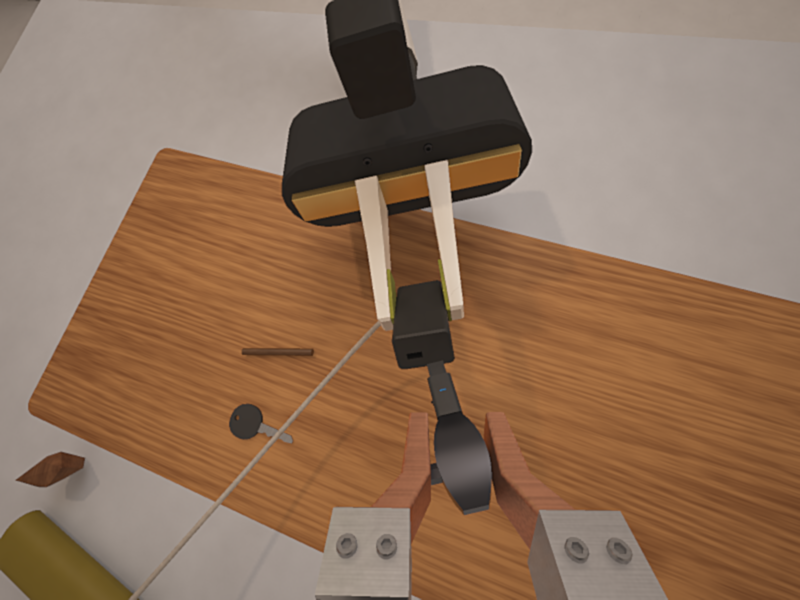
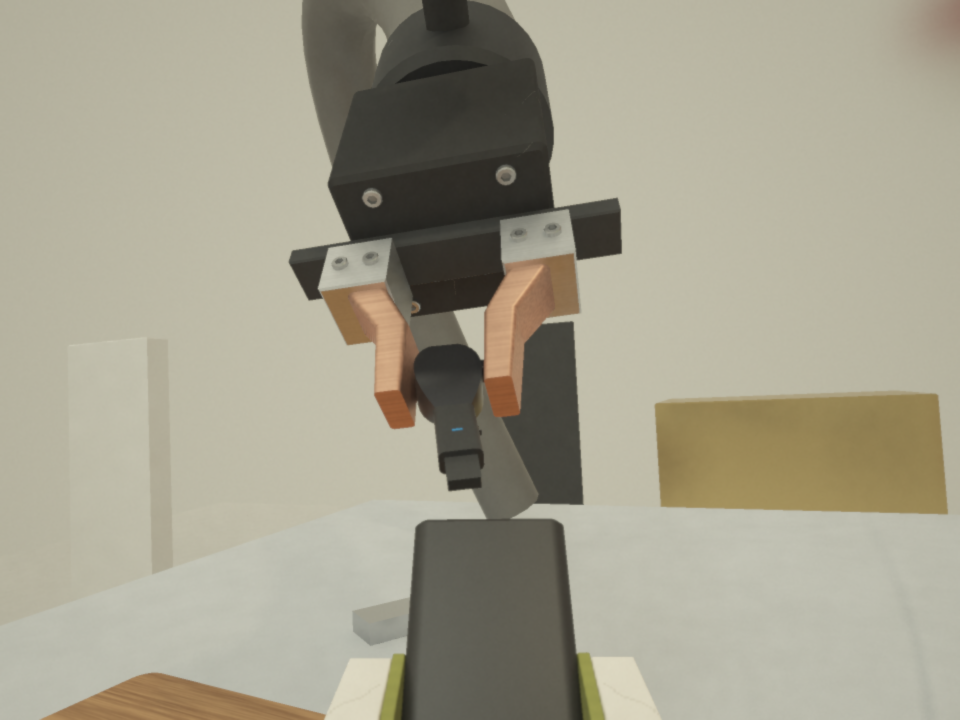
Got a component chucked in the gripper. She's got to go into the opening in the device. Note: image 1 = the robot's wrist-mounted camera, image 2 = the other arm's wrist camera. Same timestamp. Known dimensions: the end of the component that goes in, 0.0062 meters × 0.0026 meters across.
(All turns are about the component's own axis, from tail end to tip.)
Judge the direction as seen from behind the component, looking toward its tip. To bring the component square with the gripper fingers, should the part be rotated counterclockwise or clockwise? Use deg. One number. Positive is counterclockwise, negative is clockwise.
-8

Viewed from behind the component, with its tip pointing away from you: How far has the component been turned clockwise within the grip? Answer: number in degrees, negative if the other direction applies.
-8

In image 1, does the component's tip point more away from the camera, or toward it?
away

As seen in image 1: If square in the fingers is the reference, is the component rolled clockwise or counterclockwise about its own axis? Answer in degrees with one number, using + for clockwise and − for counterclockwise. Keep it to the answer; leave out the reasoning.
-8
